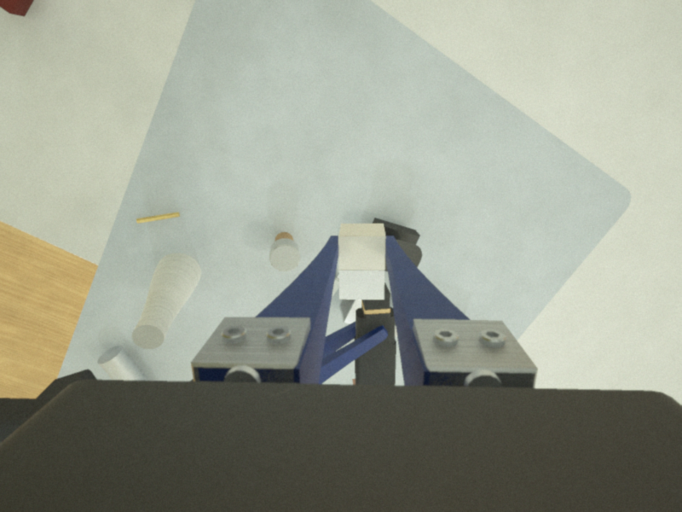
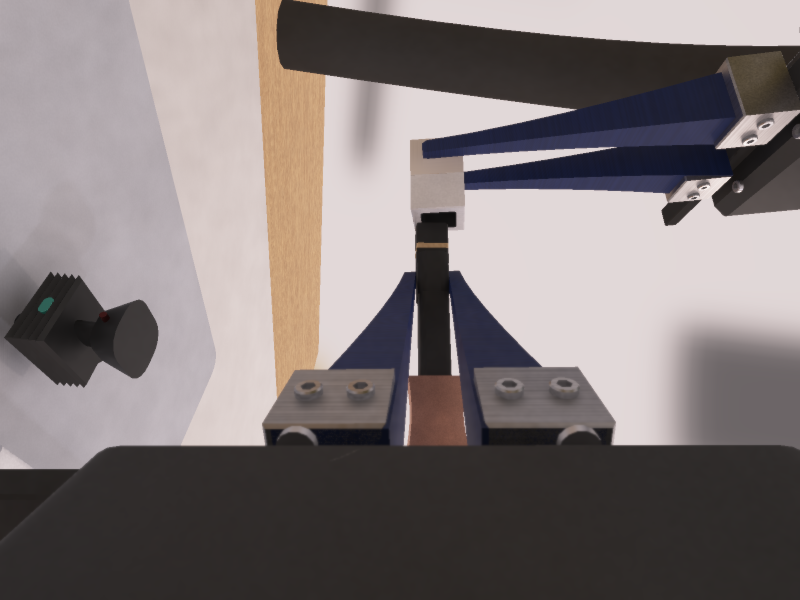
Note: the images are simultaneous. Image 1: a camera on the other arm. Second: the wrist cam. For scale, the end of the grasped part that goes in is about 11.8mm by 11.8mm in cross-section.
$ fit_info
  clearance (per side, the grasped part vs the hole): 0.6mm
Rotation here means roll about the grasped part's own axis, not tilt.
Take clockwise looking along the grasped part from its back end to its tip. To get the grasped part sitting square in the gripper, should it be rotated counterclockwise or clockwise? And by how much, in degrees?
5.0° counterclockwise

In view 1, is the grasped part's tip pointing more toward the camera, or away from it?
toward
